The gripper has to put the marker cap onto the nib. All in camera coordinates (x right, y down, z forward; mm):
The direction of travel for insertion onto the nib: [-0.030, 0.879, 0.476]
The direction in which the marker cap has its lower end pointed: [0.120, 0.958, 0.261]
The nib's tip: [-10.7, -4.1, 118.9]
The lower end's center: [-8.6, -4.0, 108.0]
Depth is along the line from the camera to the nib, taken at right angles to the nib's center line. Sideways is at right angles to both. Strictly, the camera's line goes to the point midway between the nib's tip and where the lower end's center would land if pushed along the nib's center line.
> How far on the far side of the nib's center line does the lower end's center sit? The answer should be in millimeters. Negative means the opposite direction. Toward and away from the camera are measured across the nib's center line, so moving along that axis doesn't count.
-10

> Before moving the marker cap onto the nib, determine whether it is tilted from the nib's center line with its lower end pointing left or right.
right

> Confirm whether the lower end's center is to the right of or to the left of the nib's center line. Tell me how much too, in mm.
right, 1 mm

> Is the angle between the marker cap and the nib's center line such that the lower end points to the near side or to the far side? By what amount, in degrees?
near side, 14 degrees
